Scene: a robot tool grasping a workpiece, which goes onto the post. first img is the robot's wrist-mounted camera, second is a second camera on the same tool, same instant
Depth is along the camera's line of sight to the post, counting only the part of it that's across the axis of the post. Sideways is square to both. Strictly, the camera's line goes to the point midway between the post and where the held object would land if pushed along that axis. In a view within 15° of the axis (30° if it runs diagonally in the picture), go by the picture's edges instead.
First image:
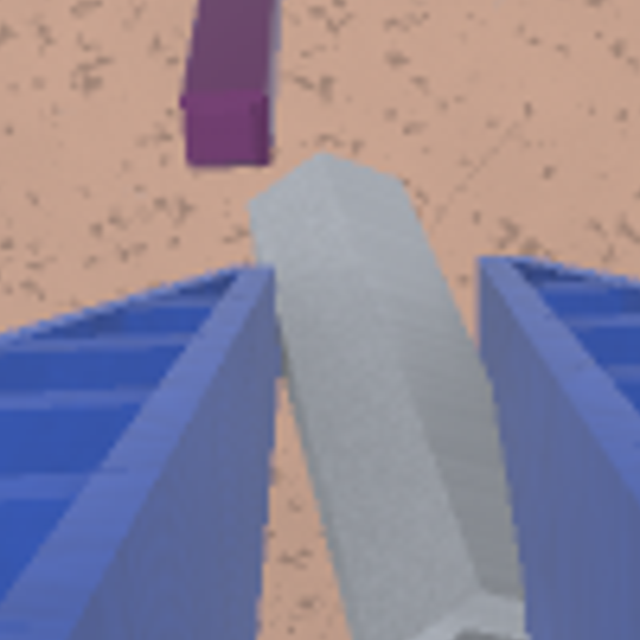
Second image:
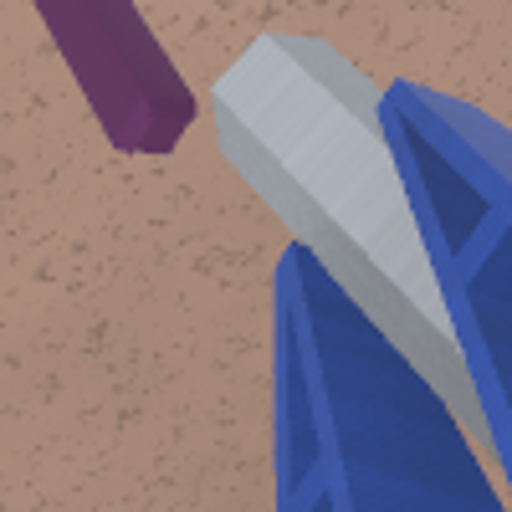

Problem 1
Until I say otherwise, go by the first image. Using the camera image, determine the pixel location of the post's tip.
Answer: x=225, y=137
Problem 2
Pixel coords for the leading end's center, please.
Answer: x=327, y=227
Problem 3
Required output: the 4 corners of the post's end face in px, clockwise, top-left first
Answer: x=186, y=106, x=259, y=104, x=264, y=167, x=193, y=170
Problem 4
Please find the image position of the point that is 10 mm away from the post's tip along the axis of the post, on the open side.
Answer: x=217, y=205
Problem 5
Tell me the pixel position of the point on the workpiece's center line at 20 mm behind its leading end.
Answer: x=379, y=376
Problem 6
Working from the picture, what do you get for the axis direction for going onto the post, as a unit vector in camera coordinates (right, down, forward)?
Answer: [-0.09, -0.55, 0.83]
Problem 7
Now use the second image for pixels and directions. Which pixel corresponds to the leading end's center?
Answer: x=269, y=92
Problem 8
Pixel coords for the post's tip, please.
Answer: x=162, y=136
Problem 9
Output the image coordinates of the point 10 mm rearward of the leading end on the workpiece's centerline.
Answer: x=343, y=166
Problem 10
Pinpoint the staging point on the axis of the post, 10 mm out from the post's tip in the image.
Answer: x=219, y=231
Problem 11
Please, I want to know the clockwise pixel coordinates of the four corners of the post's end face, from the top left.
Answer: x=151, y=111, x=198, y=116, x=172, y=160, x=125, y=156
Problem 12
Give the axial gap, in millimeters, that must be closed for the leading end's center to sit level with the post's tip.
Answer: 1 mm
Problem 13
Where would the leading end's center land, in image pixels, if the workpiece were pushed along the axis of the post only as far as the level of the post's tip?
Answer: x=262, y=82
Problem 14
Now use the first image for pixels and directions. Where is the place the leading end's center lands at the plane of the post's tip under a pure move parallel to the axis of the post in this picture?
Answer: x=327, y=219
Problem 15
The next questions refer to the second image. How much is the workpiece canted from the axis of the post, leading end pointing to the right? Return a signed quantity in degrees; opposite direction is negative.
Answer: -8
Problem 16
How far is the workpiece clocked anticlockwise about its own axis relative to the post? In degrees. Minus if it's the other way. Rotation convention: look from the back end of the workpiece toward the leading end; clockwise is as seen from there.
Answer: -28
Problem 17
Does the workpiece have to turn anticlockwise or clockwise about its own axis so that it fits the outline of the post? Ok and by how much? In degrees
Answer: 28° anticlockwise
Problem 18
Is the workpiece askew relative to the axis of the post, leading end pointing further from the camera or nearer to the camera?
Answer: further
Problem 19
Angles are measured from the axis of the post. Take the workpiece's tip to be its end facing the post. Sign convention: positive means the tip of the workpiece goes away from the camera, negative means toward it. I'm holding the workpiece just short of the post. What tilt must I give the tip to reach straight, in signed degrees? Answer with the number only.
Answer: -6
